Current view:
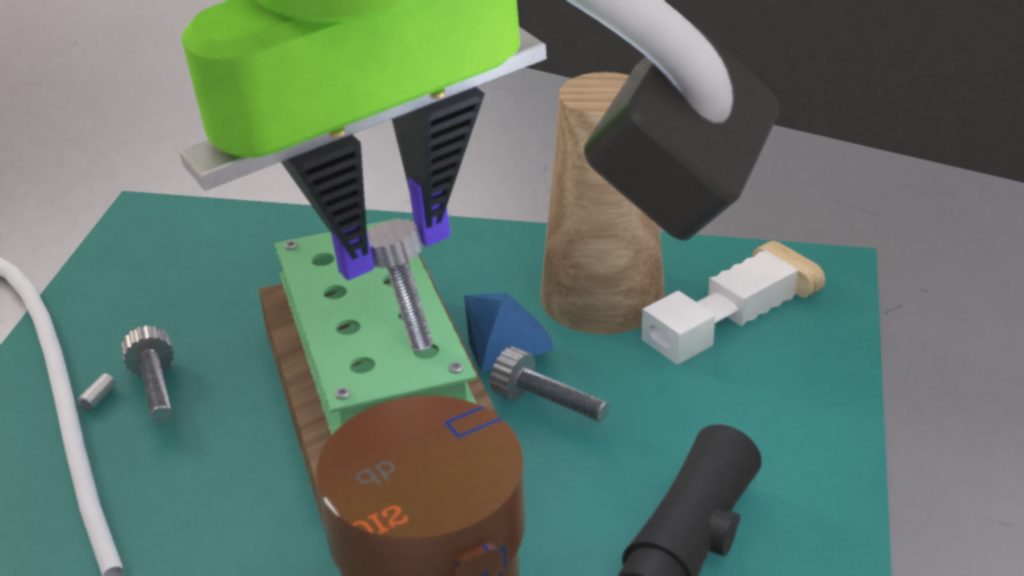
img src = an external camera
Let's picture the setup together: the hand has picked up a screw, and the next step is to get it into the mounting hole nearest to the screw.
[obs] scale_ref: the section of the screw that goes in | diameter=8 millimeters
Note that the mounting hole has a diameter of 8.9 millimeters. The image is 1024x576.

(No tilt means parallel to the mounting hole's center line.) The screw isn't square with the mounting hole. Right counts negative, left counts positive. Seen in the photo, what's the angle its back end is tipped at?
10°
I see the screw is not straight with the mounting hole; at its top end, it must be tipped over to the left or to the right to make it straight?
It must be tipped to the right.
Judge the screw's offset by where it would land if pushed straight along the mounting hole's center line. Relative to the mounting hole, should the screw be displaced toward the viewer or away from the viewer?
Toward the viewer
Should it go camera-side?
Yes.
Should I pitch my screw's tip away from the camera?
Yes.
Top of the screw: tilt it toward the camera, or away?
Toward
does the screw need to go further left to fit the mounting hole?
no
